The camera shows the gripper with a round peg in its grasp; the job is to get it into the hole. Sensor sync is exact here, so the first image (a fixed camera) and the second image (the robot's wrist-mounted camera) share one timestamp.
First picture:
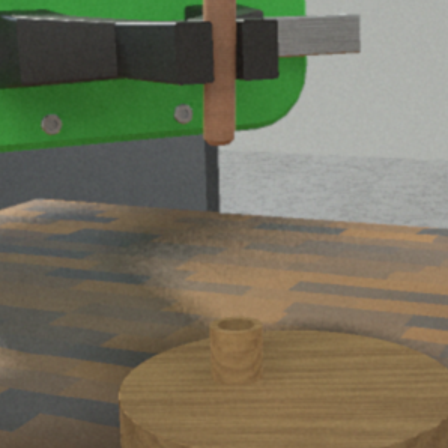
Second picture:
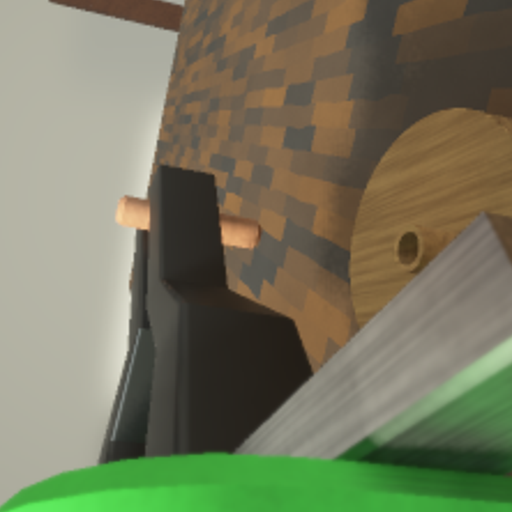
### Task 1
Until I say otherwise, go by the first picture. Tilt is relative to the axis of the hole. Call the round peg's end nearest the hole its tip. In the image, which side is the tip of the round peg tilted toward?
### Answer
Left
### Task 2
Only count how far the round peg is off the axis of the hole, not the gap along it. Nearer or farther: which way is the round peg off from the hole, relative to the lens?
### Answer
Farther
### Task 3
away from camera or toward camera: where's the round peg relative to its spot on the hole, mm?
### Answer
away from camera, 4 mm
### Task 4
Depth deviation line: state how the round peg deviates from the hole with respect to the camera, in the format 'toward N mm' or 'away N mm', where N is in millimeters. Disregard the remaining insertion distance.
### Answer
away 4 mm
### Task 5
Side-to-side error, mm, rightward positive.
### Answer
-2 mm
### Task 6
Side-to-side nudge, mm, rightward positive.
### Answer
2 mm
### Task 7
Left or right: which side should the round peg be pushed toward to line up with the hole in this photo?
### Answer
right
